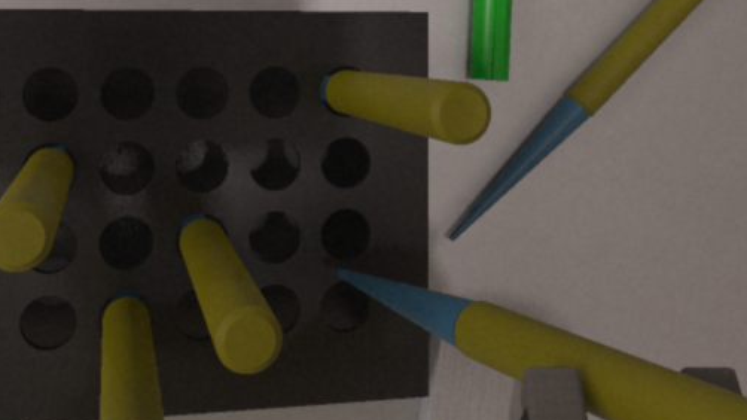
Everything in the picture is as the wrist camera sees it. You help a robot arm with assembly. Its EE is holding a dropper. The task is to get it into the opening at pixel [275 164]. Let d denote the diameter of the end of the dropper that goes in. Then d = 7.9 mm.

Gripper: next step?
Swing the dropper's tail end 14 degrees left, pivoting on its leading end. Shift the dropper 10.4 mm left and 19.0 mm up in the image. Then guide it straight in.

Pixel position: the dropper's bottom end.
(341, 272)

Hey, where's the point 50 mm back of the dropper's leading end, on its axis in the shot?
(487, 333)

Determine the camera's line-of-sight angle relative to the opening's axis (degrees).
10 degrees

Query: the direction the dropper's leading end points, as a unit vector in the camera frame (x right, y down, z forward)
[-0.46, 0.03, 0.89]

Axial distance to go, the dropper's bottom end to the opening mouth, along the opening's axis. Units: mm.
Can't tell exactly when looking along the axis: about 5 to 28 mm. A look from the side would settle it.

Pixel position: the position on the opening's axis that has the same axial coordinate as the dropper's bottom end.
(286, 172)

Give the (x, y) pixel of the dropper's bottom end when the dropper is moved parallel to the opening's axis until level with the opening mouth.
(326, 258)
